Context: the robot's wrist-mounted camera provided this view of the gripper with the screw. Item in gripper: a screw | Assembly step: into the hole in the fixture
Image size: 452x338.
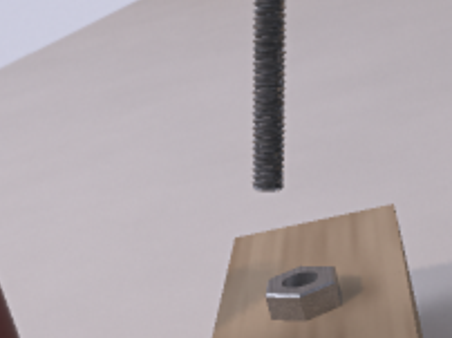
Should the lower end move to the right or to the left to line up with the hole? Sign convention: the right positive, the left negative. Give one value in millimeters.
1.3

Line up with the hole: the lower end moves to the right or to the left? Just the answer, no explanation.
Right

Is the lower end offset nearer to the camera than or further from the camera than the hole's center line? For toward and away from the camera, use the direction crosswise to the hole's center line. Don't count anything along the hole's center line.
Nearer

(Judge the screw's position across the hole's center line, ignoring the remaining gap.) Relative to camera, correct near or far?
Far

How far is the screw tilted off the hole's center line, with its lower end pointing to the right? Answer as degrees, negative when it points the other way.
-14.3

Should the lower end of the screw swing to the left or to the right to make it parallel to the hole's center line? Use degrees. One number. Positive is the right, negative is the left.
14.3
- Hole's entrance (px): [300, 279]
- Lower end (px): [268, 188]
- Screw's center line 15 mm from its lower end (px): [268, 91]
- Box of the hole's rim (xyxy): [281, 271, 318, 287]
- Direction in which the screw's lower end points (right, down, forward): [0.01, 0.95, 0.32]
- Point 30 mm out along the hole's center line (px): [254, 101]
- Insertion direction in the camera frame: [0.26, 0.92, 0.30]
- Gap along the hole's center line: 17.3 mm
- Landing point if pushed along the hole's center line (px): [294, 290]
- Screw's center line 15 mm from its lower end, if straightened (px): [244, 94]
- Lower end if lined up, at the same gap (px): [274, 179]
